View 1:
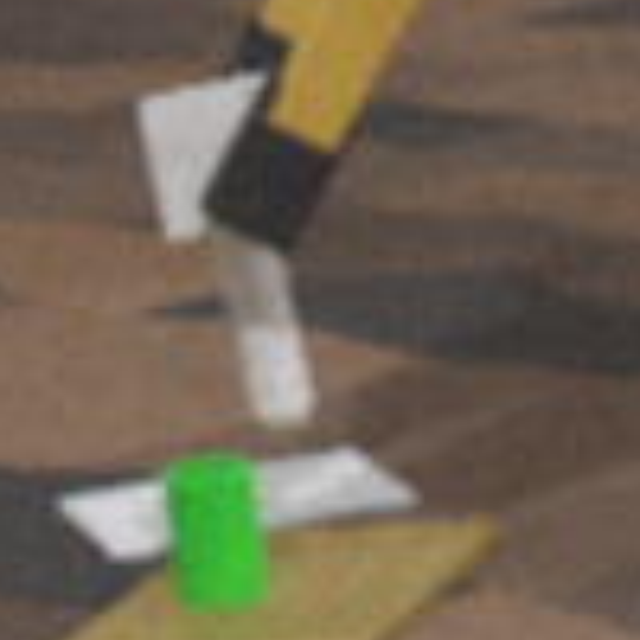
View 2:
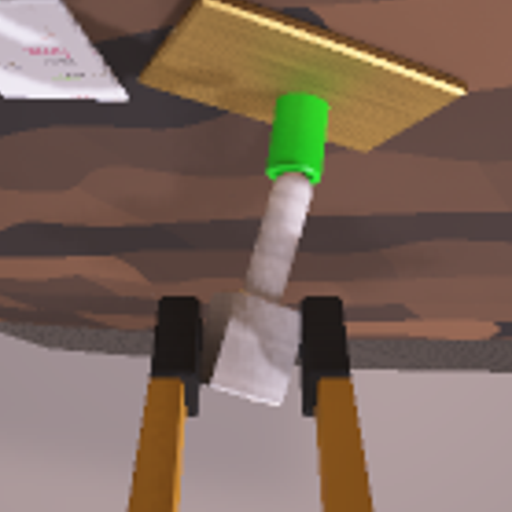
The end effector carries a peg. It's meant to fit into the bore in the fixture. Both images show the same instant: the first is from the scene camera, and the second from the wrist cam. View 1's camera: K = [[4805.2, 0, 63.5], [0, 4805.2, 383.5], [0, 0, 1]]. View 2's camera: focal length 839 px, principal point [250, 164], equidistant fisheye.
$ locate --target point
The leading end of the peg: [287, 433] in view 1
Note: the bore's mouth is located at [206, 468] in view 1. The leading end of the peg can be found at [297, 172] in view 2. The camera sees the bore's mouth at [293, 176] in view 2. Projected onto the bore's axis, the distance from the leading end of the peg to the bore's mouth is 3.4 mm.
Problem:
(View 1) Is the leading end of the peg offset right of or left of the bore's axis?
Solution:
Right

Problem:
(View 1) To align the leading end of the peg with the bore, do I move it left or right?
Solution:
Left

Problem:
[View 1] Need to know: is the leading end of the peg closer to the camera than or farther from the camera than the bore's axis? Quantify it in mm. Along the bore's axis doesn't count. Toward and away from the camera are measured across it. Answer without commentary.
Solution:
0.3 mm closer

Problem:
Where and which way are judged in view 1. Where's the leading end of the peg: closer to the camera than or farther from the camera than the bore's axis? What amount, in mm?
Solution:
0.3 mm closer

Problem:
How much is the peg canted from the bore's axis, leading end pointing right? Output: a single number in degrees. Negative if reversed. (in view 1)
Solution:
5

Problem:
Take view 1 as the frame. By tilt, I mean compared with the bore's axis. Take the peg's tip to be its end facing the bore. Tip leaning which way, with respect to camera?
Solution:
Toward the camera.
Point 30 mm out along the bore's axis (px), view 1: [177, 246]
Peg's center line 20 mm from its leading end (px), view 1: [254, 285]
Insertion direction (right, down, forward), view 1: [0.13, 0.97, 0.20]
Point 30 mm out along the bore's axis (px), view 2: [275, 309]
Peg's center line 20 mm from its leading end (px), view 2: [270, 265]
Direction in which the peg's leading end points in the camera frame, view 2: [0.28, -0.92, 0.27]
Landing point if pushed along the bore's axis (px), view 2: [299, 157]
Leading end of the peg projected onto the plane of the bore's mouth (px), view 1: [290, 457]

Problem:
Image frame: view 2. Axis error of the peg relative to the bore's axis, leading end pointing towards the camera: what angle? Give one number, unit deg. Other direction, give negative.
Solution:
5

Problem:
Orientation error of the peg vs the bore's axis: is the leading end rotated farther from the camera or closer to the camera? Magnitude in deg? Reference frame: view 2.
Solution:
5° closer
